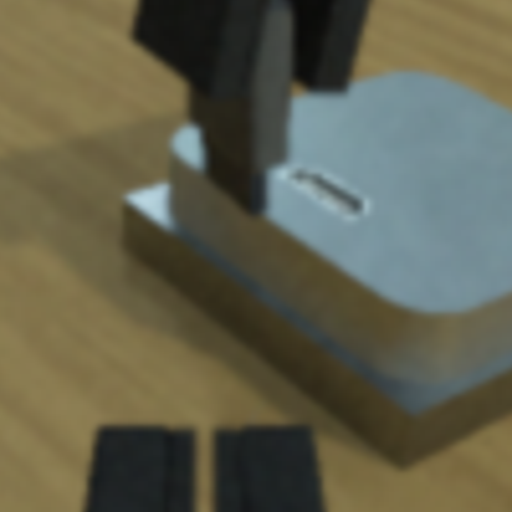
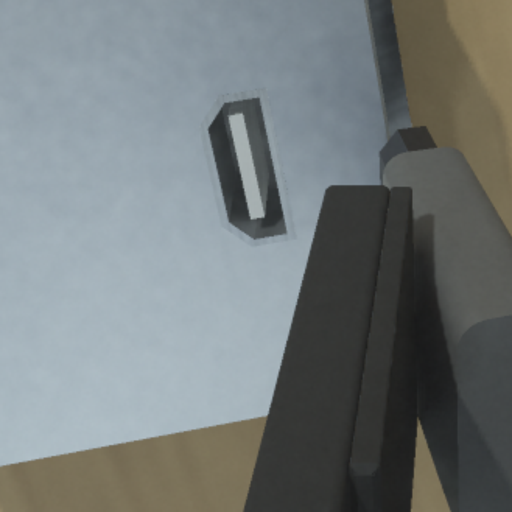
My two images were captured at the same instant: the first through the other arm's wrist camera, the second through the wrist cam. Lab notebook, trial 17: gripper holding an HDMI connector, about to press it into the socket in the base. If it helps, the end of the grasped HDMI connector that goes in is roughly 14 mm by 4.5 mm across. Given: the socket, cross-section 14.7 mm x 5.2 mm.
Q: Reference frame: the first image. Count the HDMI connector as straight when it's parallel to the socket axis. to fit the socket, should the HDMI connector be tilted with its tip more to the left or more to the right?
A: left
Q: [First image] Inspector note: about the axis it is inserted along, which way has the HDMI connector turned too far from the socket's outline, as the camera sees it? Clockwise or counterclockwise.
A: clockwise
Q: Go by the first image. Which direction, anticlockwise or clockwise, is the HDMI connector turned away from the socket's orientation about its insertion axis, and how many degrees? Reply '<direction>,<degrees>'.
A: clockwise,7
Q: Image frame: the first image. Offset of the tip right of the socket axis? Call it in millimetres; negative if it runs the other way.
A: -13.2
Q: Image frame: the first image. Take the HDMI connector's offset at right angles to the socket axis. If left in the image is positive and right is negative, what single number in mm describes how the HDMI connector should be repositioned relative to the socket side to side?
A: -13.2 mm
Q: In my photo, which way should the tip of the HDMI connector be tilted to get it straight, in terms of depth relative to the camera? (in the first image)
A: Toward the camera
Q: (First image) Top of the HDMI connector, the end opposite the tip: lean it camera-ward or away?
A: Away
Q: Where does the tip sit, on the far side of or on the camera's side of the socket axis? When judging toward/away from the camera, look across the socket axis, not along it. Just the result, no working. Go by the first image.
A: camera's side
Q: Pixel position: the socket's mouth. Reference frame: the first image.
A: (327, 190)
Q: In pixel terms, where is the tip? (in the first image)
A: (239, 191)
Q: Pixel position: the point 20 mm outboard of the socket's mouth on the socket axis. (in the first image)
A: (346, 72)
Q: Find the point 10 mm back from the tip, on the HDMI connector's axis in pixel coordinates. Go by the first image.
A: (237, 135)
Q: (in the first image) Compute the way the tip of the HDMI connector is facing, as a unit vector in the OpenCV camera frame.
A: [0.03, 0.84, 0.54]
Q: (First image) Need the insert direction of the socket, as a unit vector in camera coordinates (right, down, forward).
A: [-0.09, 0.88, 0.46]
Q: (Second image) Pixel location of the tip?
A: (403, 194)
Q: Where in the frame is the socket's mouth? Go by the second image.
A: (246, 171)
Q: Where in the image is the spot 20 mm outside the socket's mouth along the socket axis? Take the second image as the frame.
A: (227, 298)
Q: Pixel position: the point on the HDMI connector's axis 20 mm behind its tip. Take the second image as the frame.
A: (457, 316)
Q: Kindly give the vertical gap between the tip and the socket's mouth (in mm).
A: 1.4
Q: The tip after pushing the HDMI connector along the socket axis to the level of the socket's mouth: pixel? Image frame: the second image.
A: (402, 186)
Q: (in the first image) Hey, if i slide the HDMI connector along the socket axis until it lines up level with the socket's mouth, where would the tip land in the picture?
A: (238, 200)
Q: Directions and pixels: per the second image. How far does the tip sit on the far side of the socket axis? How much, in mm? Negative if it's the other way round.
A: 1.9
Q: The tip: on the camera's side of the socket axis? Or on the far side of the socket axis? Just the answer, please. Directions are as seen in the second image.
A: far side
